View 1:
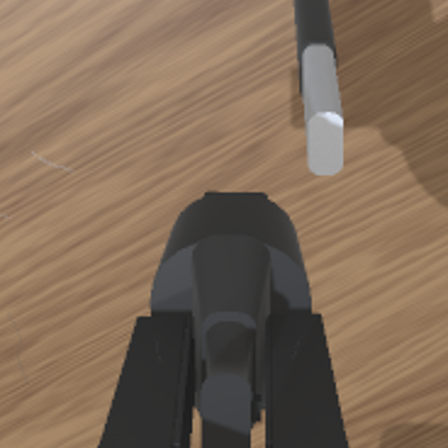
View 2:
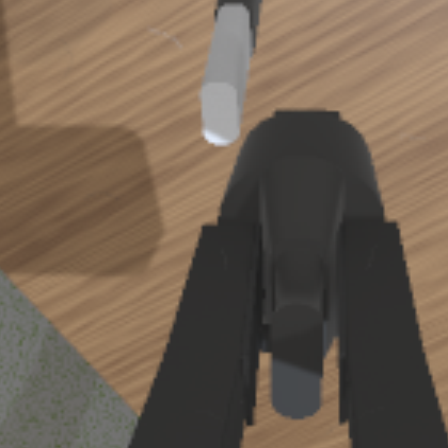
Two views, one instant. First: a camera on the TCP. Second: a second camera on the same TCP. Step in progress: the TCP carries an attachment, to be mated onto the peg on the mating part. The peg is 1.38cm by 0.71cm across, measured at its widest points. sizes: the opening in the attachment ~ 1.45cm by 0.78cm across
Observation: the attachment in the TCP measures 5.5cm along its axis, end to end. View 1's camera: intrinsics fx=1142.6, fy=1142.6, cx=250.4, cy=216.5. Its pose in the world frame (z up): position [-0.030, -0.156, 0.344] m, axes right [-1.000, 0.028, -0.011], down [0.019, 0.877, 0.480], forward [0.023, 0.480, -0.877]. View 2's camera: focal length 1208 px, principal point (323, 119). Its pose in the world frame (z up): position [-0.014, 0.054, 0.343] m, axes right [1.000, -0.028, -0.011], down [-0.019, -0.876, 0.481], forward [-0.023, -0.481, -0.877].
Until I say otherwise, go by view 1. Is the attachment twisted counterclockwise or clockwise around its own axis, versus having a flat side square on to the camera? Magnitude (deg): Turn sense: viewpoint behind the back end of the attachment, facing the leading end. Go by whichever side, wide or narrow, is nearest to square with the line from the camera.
2 degrees counterclockwise
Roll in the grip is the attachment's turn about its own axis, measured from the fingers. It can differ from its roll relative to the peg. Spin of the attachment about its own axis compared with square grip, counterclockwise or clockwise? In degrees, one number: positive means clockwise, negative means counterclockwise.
2
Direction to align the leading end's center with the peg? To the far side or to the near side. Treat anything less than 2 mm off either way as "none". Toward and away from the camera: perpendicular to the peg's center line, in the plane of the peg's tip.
near side
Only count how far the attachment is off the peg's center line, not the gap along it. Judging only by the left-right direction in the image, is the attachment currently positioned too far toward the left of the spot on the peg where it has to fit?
Yes
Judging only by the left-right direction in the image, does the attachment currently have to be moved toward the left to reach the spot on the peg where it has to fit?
No
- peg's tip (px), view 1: (325, 144)
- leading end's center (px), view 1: (235, 235)
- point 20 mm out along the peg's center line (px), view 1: (330, 190)
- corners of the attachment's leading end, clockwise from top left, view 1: (203, 190), (267, 191), (265, 278), (204, 277)
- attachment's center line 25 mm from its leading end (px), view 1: (231, 311)
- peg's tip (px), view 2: (220, 113)
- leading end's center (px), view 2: (306, 154)
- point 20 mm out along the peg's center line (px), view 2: (210, 166)
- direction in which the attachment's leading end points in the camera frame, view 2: [0.01, -0.48, 0.88]
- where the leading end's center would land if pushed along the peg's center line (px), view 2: (309, 86)
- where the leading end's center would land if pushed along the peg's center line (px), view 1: (238, 171)
